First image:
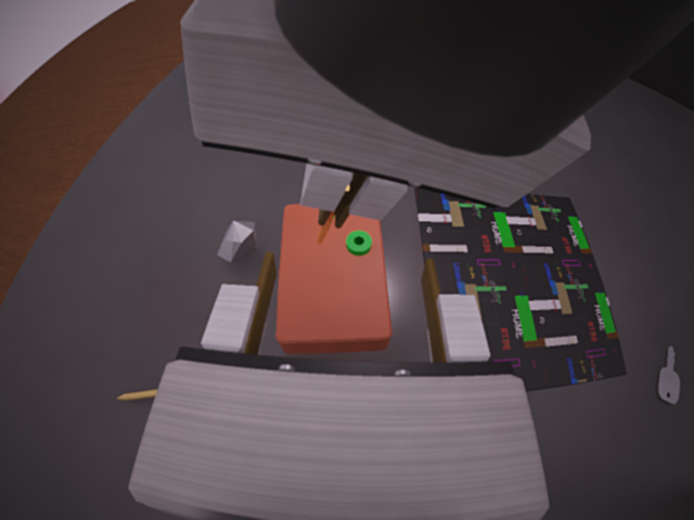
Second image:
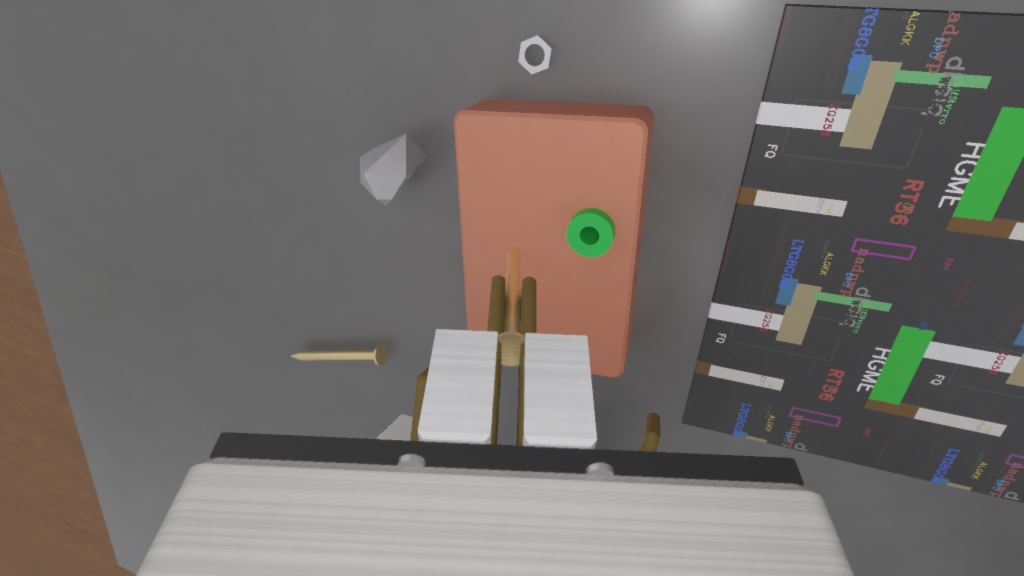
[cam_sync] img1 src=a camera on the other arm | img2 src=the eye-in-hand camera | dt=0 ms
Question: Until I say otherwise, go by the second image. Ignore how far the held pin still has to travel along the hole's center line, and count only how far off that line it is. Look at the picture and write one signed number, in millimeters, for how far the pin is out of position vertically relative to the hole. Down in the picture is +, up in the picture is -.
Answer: +5 mm
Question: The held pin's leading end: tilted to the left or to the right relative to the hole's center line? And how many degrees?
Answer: 16° left
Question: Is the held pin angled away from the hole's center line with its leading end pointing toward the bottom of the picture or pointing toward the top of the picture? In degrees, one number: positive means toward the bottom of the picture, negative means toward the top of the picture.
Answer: -3
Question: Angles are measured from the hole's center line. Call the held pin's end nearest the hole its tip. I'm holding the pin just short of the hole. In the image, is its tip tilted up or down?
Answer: Up
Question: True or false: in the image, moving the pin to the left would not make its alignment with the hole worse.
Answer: False
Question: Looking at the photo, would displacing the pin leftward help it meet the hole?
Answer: No
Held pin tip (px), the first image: [318, 244]
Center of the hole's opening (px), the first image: [359, 240]
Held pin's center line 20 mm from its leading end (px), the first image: [326, 224]
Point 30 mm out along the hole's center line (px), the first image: [360, 205]
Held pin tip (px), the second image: [515, 246]
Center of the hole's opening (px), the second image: [589, 235]
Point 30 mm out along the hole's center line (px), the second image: [567, 280]
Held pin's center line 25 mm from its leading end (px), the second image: [513, 288]
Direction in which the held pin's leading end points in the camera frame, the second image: [0.03, -0.53, 0.85]
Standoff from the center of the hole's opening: 4 mm
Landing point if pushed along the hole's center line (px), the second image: [519, 240]
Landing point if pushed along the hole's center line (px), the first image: [318, 248]
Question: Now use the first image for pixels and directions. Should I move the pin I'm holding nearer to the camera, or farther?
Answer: I should move it farther.
